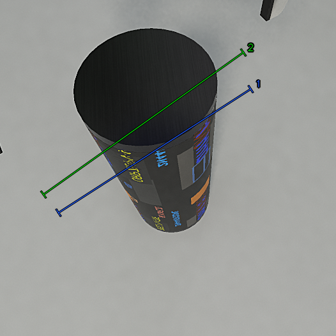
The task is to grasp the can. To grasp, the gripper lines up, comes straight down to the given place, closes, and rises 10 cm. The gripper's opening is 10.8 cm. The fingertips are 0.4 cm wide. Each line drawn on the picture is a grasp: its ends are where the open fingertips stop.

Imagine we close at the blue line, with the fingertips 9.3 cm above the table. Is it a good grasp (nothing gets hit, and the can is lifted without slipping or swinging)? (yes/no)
yes
